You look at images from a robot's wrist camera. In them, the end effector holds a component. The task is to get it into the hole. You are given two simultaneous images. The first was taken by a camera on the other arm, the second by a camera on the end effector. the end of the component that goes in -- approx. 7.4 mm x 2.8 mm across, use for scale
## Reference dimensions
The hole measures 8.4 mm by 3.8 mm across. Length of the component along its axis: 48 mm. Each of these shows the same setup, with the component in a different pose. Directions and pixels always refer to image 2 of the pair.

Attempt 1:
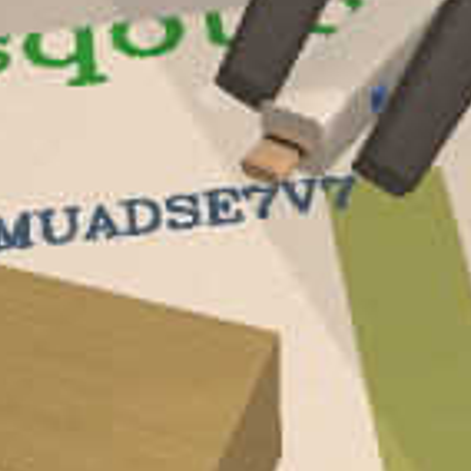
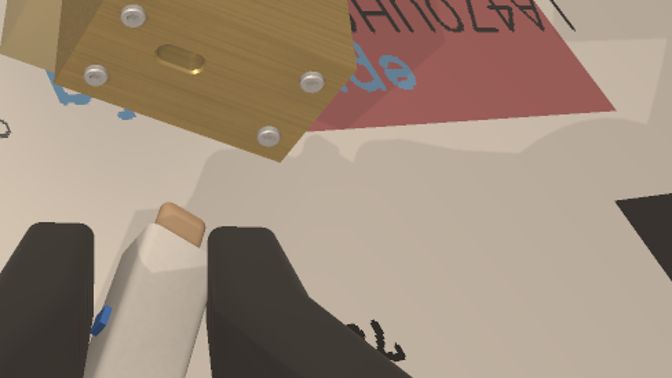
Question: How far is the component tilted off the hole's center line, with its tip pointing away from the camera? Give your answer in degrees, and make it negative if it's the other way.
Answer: 5.4
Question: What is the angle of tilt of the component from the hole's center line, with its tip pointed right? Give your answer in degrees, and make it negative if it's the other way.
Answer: 13.2
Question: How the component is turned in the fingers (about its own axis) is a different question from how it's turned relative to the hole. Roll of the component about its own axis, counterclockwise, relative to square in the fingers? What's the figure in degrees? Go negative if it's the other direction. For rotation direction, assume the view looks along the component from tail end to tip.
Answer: -28.2
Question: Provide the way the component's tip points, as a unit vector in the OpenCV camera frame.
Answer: [0.27, -0.59, 0.76]

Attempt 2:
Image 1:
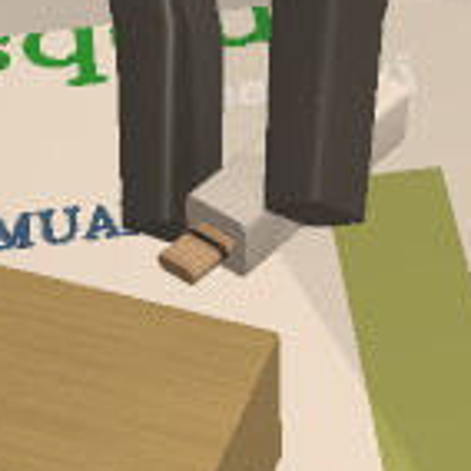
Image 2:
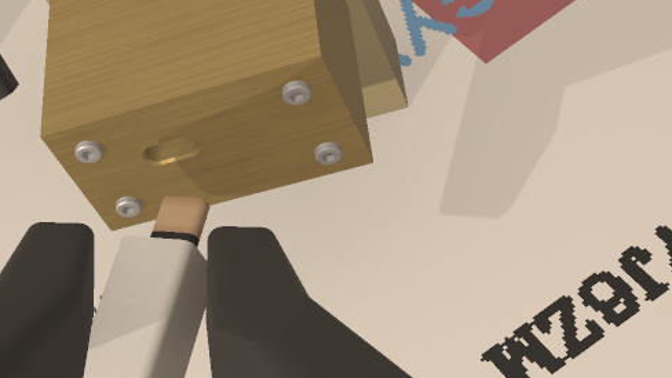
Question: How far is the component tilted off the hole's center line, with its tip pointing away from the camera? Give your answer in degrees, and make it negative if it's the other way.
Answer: -9.8
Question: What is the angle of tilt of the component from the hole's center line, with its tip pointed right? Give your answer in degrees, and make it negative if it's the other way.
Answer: 17.7
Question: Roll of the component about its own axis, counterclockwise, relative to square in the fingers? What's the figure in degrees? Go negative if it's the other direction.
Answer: 24.7
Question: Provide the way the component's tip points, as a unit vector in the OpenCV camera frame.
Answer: [0.31, -0.79, 0.52]
